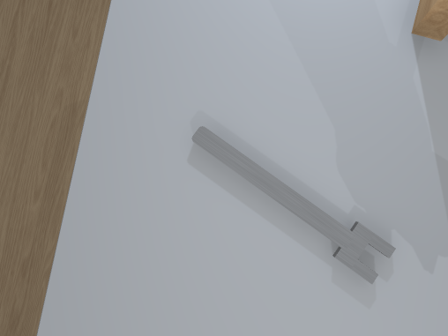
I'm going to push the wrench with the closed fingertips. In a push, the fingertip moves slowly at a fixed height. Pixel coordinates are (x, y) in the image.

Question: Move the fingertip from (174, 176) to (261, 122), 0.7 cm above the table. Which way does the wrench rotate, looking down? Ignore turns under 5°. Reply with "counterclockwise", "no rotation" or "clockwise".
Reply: clockwise
